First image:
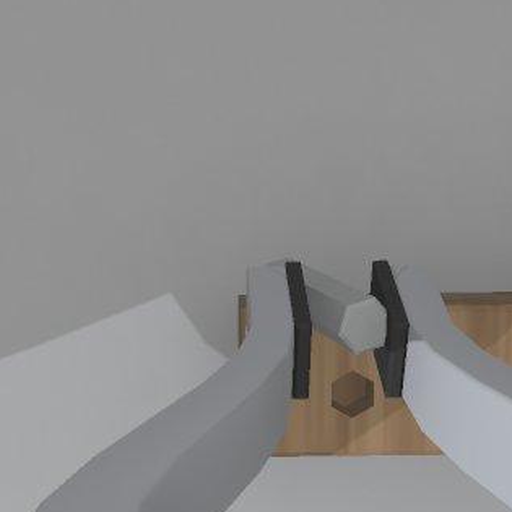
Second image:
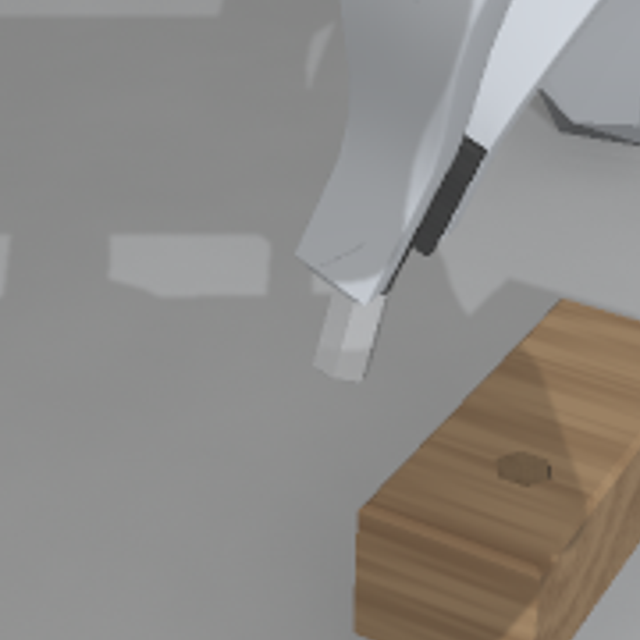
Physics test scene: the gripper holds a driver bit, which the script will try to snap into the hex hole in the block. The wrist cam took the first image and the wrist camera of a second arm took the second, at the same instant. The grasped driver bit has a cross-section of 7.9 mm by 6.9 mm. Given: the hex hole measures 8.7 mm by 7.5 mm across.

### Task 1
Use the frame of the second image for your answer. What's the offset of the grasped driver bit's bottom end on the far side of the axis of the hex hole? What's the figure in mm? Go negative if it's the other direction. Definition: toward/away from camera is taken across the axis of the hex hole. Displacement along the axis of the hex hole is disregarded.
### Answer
-3.1
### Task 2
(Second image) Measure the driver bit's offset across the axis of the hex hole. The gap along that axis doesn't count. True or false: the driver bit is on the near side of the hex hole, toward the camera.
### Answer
True
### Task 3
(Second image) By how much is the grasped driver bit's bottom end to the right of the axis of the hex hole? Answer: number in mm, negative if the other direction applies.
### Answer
-25.9
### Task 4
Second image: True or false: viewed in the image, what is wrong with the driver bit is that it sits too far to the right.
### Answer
False
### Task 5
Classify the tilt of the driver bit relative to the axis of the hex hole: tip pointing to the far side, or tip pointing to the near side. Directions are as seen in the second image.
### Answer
near side
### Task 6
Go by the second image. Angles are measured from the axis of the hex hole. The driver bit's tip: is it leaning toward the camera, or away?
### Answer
toward
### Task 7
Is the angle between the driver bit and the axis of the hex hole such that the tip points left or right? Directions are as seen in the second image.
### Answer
left
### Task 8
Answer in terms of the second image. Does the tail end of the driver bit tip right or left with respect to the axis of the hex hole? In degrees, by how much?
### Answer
12° right
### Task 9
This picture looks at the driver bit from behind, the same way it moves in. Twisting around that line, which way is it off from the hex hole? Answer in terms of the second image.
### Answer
Clockwise.
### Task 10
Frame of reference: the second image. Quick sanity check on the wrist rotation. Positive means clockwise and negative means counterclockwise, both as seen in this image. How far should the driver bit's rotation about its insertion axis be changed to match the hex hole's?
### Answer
-16°
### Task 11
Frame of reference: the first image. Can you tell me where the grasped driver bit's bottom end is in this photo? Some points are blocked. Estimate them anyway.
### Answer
(279, 280)
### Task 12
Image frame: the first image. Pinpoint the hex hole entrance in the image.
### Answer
(352, 394)
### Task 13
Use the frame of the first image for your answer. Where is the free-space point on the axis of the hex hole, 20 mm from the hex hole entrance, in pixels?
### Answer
(369, 419)
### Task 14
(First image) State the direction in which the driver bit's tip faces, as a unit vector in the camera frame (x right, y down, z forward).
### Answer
[-0.28, -0.26, 0.92]
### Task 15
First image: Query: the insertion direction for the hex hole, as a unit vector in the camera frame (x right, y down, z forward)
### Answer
[0.00, -0.17, 0.99]
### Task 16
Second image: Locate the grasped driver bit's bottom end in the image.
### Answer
(339, 372)
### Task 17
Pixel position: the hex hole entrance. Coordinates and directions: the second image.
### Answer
(523, 468)
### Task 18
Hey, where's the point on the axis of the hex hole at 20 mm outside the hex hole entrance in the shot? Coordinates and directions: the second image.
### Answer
(535, 346)
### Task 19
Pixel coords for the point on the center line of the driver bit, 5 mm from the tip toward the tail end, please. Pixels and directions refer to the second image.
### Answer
(349, 338)
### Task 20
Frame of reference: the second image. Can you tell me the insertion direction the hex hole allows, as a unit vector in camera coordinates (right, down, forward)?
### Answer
[-0.03, 0.85, 0.53]
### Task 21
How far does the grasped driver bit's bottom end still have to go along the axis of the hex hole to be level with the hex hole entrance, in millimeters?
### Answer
16.0 mm
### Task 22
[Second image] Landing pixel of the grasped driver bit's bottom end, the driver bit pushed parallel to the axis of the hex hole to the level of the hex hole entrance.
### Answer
(337, 469)
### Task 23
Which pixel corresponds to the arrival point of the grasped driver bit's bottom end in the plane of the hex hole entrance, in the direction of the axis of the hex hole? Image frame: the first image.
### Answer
(273, 272)
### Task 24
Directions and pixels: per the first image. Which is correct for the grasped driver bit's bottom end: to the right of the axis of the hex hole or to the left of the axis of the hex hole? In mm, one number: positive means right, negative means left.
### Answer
-14.3
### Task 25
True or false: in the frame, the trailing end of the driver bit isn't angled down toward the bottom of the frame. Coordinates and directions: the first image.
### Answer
False
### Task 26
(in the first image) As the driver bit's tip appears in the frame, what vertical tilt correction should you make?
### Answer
Tip tilted down
